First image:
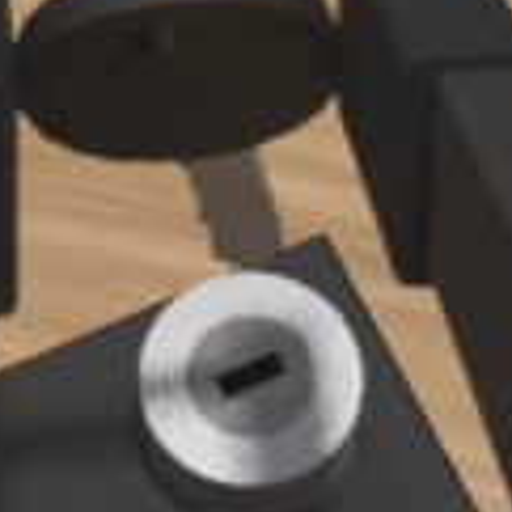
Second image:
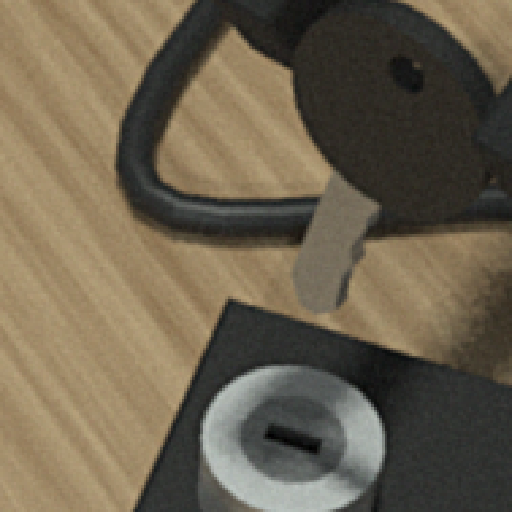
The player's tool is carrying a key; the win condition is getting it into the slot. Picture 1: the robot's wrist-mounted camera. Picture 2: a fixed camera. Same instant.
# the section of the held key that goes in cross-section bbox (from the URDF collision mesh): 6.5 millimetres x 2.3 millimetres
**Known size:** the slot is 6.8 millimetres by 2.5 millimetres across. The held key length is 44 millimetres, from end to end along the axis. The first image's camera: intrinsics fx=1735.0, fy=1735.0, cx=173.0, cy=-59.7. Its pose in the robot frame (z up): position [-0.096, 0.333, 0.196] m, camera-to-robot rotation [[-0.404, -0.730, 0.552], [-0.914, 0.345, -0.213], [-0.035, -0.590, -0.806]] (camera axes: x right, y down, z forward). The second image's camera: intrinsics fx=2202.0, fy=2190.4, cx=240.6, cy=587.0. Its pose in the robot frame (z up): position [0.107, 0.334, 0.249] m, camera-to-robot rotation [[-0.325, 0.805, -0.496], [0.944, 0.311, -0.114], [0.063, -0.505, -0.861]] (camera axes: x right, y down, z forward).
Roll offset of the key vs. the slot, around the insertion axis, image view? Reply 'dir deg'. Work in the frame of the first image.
cw 19

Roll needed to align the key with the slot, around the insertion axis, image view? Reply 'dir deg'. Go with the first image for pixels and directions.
ccw 19
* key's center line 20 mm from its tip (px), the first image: [209, 149]

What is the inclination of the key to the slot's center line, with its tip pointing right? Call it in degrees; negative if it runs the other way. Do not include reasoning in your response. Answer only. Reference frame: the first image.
9

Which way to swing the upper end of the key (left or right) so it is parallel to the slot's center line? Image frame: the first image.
right
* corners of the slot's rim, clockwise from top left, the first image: [213, 378], [276, 350], [287, 372], [223, 400]
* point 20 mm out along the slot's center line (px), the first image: [250, 285]
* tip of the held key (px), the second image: [313, 303]
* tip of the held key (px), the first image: [250, 253]
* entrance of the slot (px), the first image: [250, 375]
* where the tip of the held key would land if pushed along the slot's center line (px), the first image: [250, 374]
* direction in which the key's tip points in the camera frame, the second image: [-0.21, 0.44, 0.87]
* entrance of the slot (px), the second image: [293, 439]
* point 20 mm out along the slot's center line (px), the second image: [308, 336]

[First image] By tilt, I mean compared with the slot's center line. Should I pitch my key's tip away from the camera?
No.

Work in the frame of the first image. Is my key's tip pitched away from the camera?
Yes.
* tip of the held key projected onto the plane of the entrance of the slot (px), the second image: [293, 439]
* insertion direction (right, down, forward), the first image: [0.04, 0.59, 0.81]

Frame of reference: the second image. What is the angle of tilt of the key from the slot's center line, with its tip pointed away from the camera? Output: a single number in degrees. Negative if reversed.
3

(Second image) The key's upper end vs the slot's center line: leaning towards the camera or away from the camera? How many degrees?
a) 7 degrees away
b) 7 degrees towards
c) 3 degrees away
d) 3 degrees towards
d
